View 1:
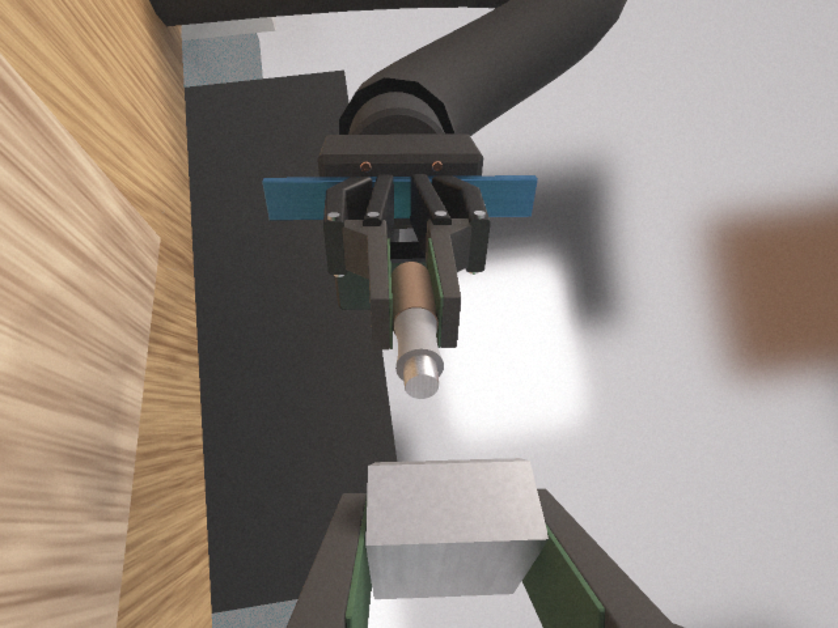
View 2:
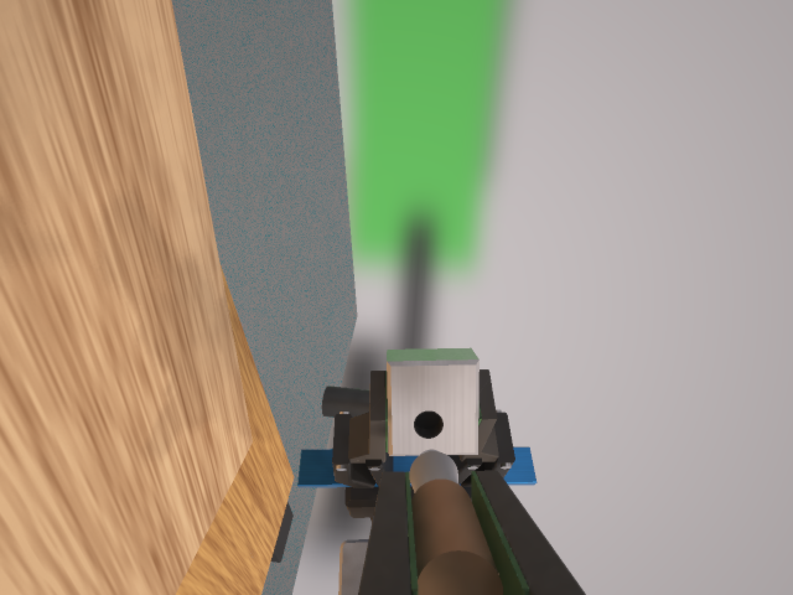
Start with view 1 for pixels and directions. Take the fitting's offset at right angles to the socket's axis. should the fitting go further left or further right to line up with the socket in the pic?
further right
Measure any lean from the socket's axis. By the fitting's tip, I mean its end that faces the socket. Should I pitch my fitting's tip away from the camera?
Yes.
